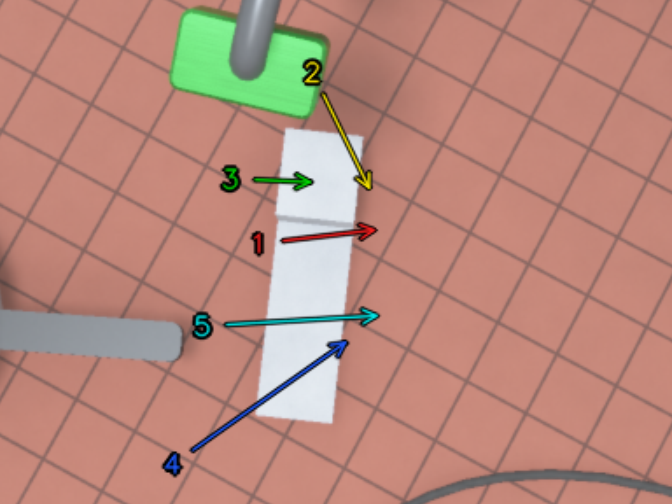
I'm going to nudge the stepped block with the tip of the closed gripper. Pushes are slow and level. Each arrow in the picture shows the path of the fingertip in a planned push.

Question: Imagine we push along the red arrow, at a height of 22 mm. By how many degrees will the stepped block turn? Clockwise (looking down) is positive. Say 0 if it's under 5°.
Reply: 0
